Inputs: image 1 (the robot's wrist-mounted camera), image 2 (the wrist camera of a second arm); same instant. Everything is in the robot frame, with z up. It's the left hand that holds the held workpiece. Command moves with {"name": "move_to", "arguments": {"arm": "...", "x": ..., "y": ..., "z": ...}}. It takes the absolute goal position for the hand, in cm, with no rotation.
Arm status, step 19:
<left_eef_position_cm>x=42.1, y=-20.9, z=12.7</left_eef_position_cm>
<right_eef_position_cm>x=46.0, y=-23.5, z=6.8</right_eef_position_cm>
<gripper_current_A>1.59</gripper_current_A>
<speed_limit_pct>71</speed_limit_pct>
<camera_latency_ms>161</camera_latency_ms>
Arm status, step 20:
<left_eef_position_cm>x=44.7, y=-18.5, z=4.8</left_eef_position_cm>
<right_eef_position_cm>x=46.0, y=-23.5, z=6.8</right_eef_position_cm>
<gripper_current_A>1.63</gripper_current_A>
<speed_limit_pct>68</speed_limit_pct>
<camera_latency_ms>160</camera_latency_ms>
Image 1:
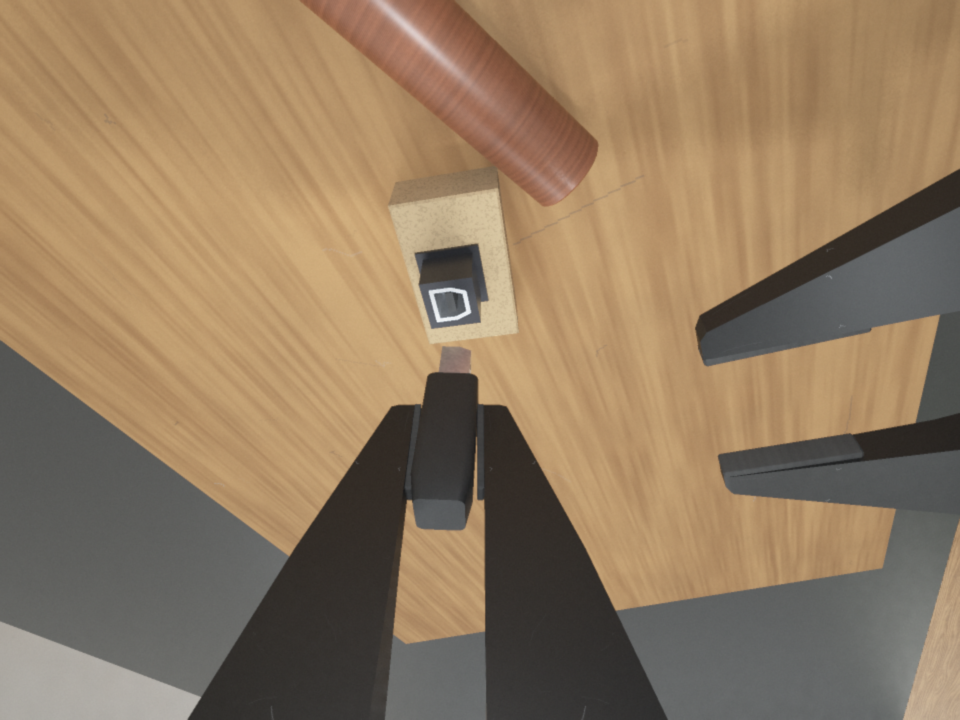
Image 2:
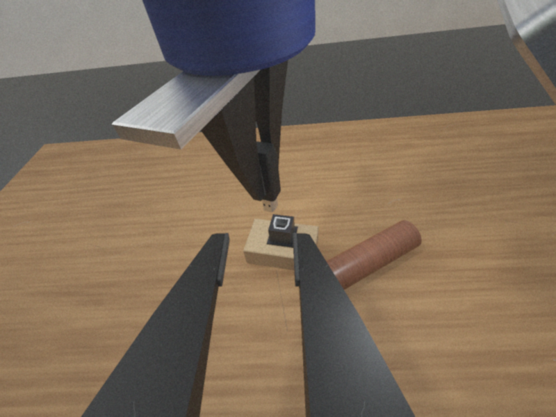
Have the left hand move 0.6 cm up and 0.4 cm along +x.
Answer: {"name": "move_to", "arguments": {"arm": "left", "x": 45.1, "y": -18.5, "z": 5.4}}
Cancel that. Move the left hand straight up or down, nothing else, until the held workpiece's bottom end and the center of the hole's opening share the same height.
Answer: {"name": "move_to", "arguments": {"arm": "left", "x": 44.7, "y": -18.5, "z": 3.2}}
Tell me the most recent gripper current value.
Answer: 1.63 A
